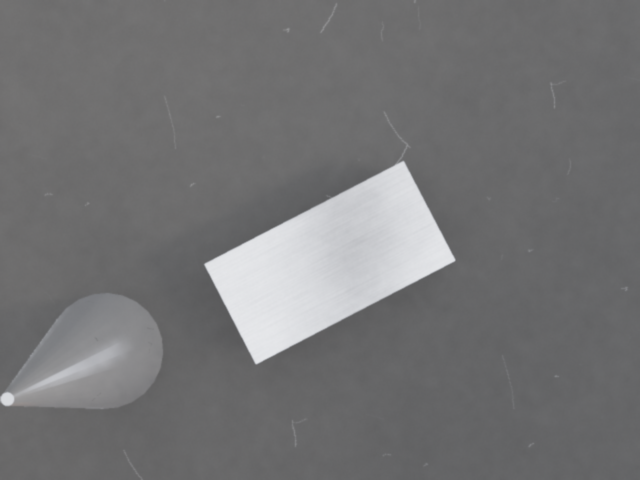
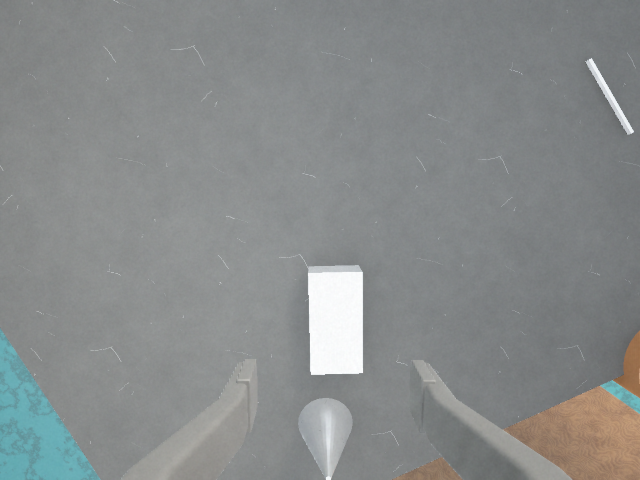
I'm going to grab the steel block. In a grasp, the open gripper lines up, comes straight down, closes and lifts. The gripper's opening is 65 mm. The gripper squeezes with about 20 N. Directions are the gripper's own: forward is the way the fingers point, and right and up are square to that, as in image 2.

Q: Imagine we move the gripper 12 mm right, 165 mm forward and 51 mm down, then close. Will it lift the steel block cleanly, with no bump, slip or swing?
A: Yes.

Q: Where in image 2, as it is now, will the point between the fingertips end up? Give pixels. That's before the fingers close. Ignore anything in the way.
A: [335, 339]

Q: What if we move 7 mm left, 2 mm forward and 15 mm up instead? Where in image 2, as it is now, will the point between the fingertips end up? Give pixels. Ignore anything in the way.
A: [318, 348]

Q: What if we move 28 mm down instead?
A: [332, 443]

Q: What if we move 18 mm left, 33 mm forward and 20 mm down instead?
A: [295, 386]

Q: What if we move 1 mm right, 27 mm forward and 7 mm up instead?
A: [332, 341]

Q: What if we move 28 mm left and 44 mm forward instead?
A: [277, 340]

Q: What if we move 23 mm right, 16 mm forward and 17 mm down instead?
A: [379, 398]

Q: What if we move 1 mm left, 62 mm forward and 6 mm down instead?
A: [325, 337]
